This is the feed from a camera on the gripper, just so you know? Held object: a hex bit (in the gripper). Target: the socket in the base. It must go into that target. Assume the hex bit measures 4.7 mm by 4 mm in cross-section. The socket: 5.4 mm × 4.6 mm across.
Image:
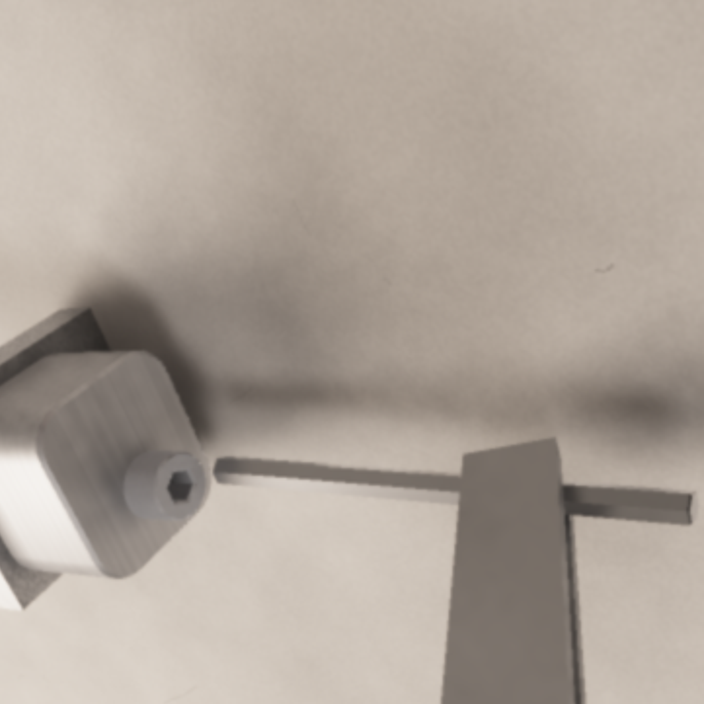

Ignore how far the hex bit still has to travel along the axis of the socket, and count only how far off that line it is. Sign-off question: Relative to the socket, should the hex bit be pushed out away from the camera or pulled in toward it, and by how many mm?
In toward the camera, 5.4 mm
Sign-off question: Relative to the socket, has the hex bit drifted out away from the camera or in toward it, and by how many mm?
Out away from the camera, 5.4 mm
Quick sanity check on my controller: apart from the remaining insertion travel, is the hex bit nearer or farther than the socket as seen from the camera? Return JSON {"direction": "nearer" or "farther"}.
{"direction": "farther"}
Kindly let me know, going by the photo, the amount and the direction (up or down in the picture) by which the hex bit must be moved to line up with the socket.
Down, 2.8 mm
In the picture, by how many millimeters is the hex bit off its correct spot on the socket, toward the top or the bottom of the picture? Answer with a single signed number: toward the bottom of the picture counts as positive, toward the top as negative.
-2.8 mm
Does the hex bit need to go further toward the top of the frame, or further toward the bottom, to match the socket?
Further toward the bottom
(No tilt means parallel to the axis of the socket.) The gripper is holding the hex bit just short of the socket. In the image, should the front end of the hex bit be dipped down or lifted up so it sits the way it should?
down
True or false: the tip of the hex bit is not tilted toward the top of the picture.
False
